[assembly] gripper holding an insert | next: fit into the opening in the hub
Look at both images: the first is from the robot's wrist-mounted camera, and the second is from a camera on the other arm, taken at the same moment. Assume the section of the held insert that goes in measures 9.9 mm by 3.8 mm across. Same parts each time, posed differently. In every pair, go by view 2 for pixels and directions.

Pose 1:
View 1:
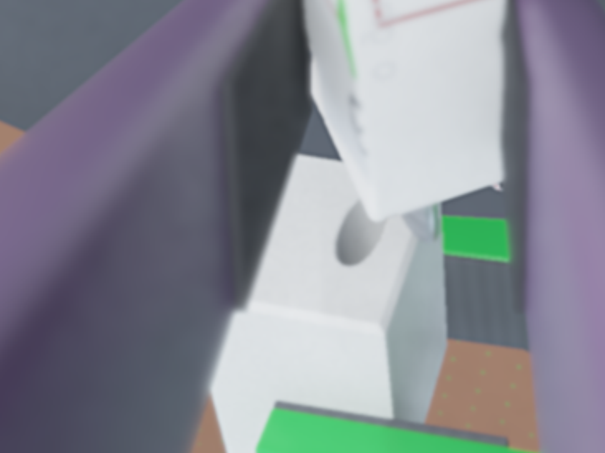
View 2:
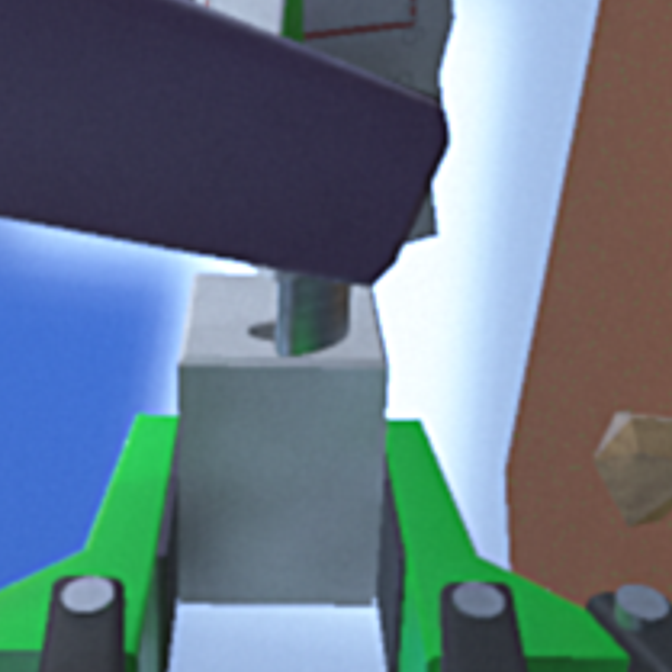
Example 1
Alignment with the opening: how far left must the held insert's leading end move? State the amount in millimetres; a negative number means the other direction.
2
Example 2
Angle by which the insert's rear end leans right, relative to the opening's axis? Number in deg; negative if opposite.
0
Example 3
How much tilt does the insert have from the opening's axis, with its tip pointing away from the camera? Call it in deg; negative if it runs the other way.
-2
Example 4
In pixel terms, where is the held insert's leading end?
(313, 344)
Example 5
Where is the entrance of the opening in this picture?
(296, 331)
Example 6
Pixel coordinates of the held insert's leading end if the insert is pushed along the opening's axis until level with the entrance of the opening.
(312, 359)
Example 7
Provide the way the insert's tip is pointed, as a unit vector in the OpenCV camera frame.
[-0.02, 0.96, 0.29]

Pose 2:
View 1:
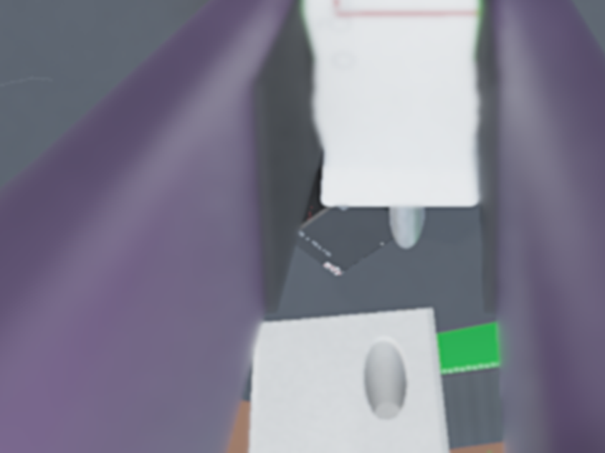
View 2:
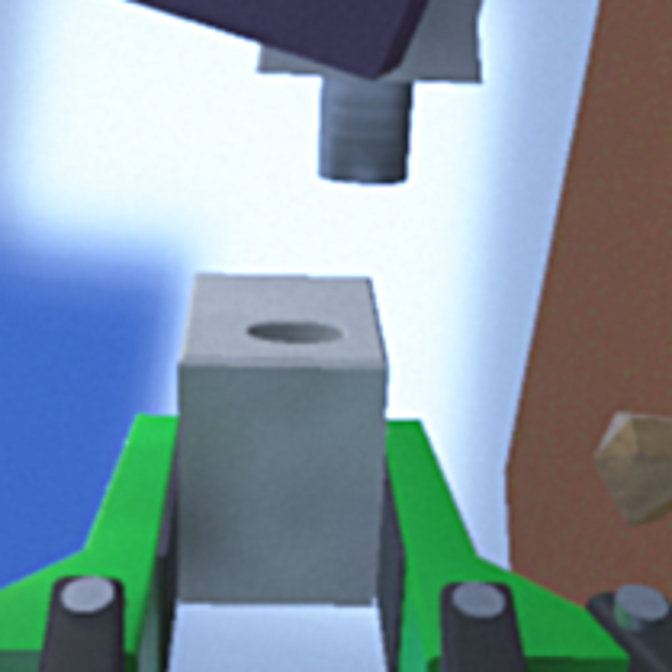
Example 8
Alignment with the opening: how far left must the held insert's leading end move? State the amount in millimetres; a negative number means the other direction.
6
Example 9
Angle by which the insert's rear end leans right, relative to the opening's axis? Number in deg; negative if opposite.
0
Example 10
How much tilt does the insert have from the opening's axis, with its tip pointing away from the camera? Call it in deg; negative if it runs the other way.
0
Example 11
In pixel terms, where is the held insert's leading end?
(362, 179)
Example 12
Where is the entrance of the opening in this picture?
(296, 331)
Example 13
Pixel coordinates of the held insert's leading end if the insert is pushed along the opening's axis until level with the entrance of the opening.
(352, 348)
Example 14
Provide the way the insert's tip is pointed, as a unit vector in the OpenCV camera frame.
[-0.03, 0.95, 0.32]

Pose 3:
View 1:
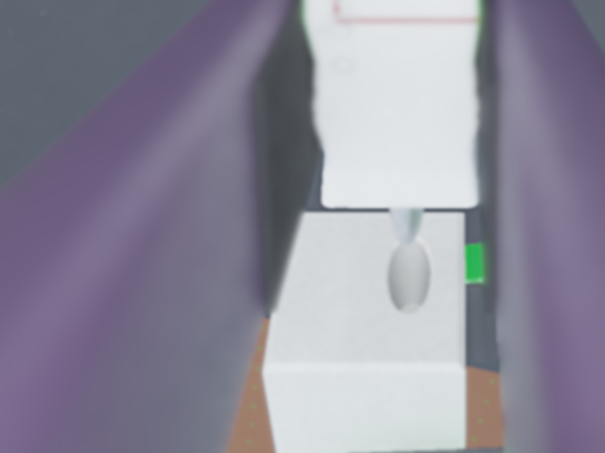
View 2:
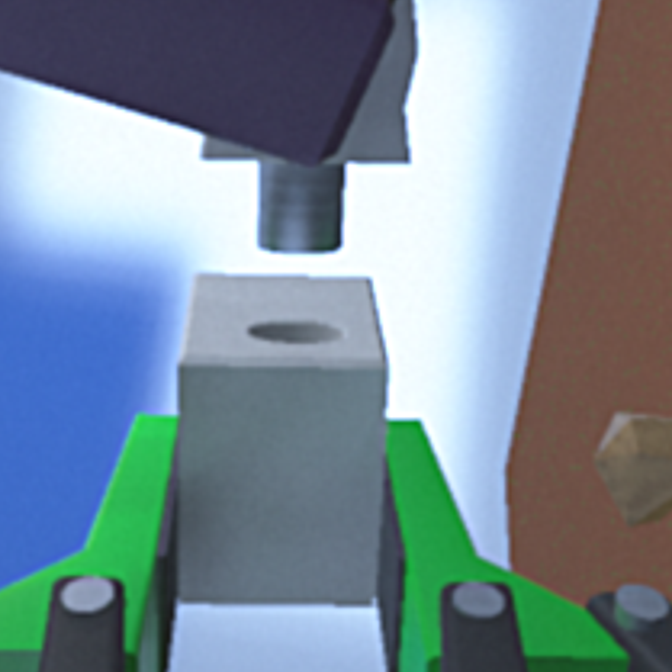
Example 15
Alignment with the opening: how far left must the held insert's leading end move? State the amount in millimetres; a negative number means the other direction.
0
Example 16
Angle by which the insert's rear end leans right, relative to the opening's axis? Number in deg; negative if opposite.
0
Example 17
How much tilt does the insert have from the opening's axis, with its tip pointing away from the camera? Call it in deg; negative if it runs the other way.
0
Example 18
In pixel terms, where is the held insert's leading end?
(299, 249)
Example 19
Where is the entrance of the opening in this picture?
(296, 331)
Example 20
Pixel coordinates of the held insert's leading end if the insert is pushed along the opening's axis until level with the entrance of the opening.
(296, 331)
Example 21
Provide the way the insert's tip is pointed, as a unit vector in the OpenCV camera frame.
[-0.03, 0.95, 0.32]

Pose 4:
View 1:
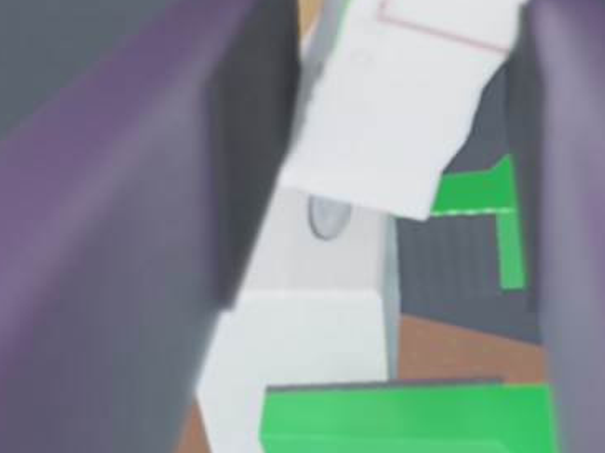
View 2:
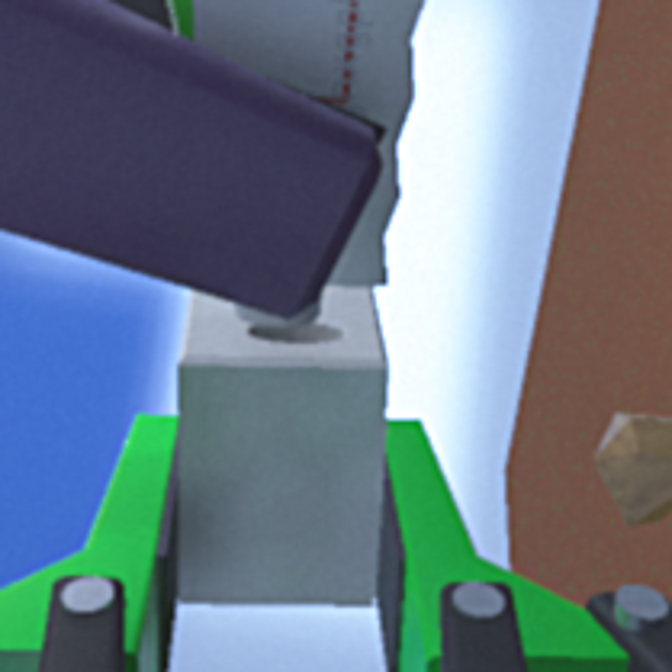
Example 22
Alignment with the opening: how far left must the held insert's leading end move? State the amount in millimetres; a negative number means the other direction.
-2
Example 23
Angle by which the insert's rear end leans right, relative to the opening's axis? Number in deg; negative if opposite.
1
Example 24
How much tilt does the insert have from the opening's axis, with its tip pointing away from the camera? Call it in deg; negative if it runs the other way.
20
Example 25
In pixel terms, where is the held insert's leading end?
(277, 315)
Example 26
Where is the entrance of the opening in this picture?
(296, 331)
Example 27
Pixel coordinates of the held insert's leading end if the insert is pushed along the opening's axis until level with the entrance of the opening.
(277, 331)
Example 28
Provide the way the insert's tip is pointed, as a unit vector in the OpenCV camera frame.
[-0.04, 0.79, 0.62]
